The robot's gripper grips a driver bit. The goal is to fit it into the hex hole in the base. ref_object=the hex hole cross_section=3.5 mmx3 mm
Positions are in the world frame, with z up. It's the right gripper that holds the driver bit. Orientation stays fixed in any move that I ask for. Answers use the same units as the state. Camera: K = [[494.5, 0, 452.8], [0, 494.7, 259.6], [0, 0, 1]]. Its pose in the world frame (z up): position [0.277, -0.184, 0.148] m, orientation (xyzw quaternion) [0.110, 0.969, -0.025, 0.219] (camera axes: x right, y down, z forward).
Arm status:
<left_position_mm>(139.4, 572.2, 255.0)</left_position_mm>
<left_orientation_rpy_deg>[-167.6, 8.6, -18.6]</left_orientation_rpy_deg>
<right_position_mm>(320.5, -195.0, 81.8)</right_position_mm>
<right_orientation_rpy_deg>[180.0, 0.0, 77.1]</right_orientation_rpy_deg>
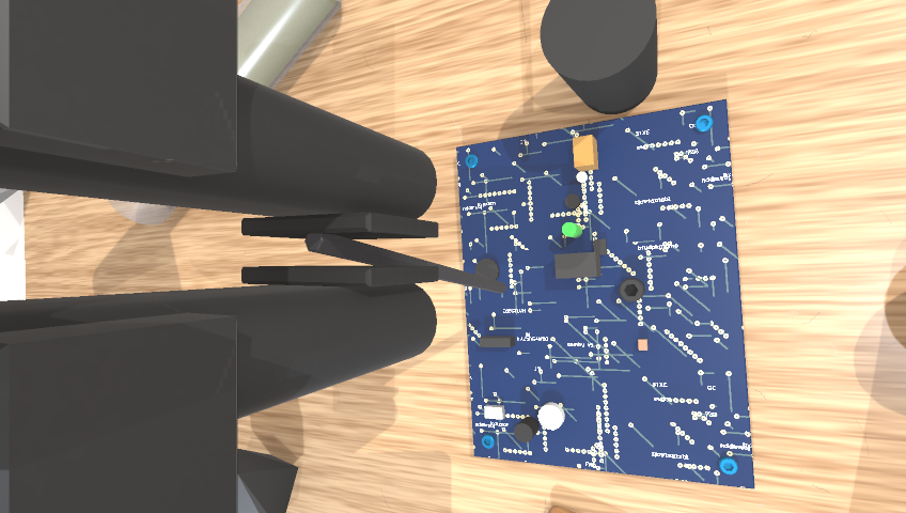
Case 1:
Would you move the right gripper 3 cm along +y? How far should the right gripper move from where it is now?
(0.0, 30.0, 0.0)
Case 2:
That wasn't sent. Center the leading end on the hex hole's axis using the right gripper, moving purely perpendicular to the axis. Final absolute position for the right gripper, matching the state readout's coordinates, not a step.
(292.4, -187.6, 81.8)
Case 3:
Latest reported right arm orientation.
[180.0, 0.0, 77.1]
